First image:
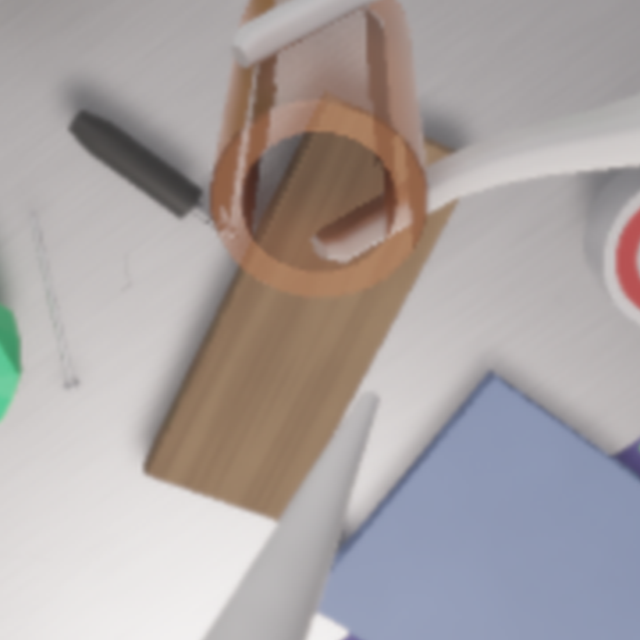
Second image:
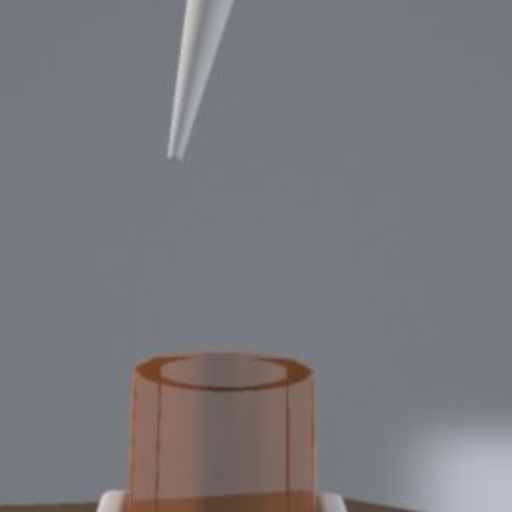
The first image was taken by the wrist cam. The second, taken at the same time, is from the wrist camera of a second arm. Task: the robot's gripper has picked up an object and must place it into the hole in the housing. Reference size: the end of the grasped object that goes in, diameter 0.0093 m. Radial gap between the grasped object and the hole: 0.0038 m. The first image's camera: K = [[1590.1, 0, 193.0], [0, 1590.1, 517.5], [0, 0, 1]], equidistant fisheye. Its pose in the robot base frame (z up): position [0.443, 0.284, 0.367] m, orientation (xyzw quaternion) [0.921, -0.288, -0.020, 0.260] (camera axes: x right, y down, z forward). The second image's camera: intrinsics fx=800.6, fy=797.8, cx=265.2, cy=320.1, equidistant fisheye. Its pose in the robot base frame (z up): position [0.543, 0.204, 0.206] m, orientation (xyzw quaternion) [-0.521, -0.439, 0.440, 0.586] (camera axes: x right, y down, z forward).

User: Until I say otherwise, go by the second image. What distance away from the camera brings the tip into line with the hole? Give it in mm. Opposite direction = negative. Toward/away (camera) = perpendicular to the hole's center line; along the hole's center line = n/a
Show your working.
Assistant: The second image: tip at [174, 160], hole at [223, 373]
The first image: tip at [370, 399], hole at [318, 203]
Let g be the gap along the axis, d the offset away from the second image's camera, and s the offset to the right in the second image
s ≈ -7.6 mm
In the second image it looks 29.5 mm out along the axis: 0.97 g - 0.23 d - 0.01 s = 29.5
In the first image it looks 5.5 mm across the axis (right is positive): -0.91 d - 0.41 s = 5.5
Solving: g = 29.7 mm, d = -2.6 mm
Final answer: 2.6
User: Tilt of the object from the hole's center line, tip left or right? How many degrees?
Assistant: 6° left
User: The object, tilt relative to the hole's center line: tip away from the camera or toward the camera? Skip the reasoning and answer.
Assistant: Toward
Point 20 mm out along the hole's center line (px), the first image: [315, 292]
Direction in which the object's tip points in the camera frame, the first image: [0.32, -0.56, 0.76]
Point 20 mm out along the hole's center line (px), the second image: [226, 232]
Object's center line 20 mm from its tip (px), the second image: [194, 66]
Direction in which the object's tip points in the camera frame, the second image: [-0.09, 0.86, -0.50]
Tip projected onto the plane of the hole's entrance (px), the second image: [164, 366]
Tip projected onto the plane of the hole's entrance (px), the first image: [367, 253]
